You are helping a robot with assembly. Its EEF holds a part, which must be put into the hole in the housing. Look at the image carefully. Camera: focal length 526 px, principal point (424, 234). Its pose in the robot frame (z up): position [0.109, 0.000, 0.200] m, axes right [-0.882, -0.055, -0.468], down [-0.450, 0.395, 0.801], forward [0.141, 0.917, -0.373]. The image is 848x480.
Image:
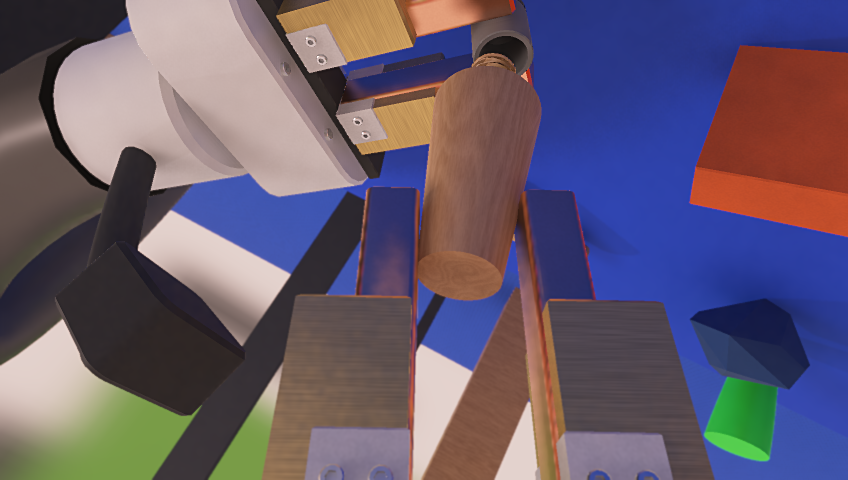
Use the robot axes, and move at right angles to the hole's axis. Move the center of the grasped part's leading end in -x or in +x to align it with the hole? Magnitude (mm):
-x, 3.4 mm
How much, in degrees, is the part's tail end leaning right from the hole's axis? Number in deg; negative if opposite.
-9
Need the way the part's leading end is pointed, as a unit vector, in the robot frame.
[0.28, 0.23, -0.93]
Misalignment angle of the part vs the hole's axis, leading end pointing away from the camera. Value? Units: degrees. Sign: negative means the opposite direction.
3
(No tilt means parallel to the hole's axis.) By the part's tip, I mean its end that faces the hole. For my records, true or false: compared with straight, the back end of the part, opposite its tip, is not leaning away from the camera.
True
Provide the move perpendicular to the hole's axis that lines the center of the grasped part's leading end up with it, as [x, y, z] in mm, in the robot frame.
[-3.4, -0.4, -1.8]
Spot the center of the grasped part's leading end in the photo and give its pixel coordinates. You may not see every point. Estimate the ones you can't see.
(493, 72)
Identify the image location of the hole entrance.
(503, 58)
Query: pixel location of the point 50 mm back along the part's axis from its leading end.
(475, 178)
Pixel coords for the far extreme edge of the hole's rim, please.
(505, 78)
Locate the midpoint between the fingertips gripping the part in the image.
(468, 206)
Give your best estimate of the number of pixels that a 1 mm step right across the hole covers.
2.9
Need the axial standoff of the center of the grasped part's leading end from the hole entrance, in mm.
7.9 mm
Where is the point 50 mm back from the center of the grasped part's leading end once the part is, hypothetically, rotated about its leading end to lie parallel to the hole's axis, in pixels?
(504, 182)
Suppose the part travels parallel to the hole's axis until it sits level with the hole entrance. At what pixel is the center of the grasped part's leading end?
(492, 58)
